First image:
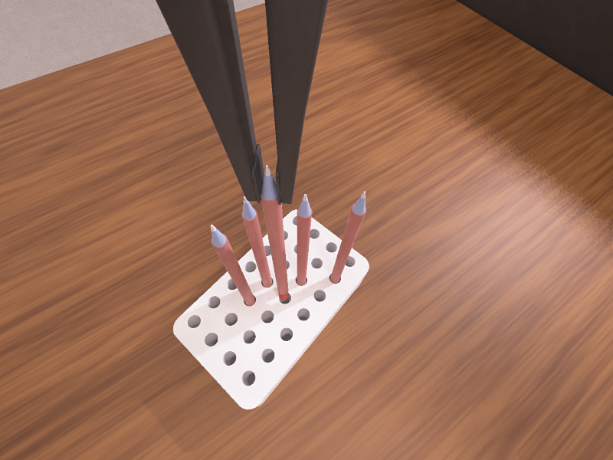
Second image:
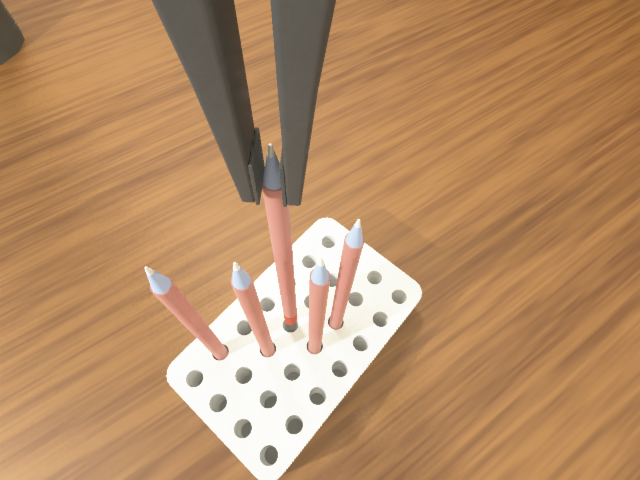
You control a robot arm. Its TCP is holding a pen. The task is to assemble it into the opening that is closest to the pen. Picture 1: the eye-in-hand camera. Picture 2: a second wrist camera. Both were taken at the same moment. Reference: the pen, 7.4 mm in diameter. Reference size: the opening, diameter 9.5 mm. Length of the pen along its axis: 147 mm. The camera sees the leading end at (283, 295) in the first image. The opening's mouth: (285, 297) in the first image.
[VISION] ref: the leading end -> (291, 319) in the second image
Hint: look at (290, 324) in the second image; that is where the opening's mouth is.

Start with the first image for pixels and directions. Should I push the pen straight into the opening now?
Yes. It's lined up and straight, so push it straight in.
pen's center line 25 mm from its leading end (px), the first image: (282, 285)
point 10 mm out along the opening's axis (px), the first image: (284, 294)
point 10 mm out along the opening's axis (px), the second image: (289, 319)
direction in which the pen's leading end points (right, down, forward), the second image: [-0.03, 0.46, 0.89]
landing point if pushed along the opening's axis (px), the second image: (291, 323)
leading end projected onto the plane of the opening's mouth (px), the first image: (284, 298)
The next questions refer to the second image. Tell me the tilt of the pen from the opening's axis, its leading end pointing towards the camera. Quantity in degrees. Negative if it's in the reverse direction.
0
